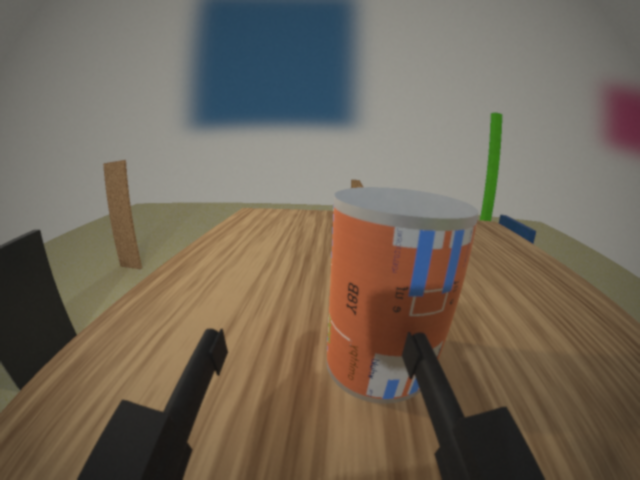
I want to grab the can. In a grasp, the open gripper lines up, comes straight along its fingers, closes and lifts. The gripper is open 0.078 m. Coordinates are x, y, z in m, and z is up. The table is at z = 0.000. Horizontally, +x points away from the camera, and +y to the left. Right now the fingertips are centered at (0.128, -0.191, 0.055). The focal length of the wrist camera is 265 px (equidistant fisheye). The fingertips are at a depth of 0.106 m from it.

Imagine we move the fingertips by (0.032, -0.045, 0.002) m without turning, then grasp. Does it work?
Yes
